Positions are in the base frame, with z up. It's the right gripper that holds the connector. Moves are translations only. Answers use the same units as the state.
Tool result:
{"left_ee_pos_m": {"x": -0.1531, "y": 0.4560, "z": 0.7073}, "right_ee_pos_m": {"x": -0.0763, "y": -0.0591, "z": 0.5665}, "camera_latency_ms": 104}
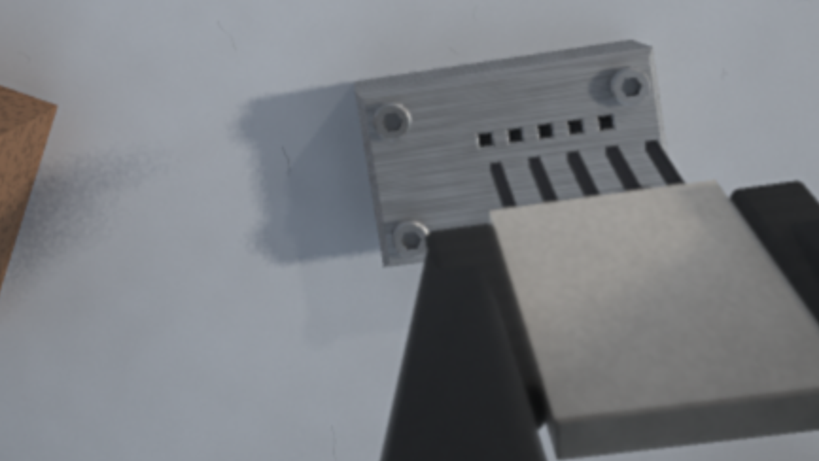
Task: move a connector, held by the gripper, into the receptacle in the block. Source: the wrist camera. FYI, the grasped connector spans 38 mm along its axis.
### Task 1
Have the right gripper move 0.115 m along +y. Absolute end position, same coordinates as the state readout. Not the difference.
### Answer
{"x": -0.0763, "y": 0.0559, "z": 0.5665}
